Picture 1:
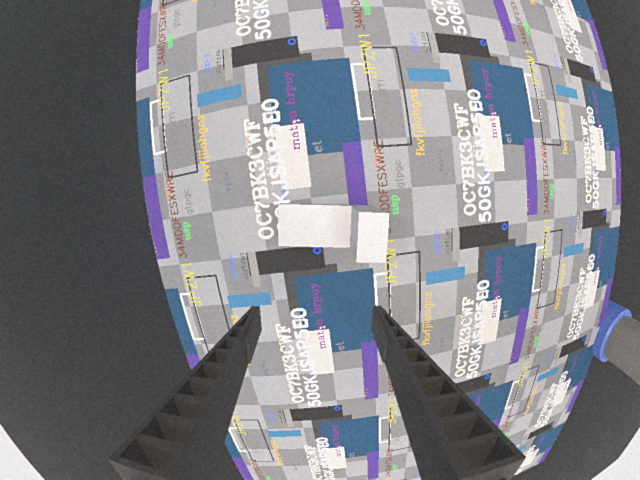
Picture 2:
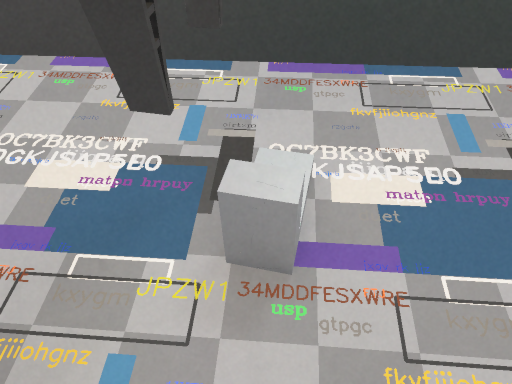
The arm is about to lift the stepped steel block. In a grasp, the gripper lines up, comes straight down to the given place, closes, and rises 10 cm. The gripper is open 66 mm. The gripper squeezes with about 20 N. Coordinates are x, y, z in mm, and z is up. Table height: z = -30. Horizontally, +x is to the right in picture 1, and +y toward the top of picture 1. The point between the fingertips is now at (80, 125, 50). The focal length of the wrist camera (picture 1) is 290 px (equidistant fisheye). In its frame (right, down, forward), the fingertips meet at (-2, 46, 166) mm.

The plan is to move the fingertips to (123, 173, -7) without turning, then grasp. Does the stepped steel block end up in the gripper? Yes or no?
Yes
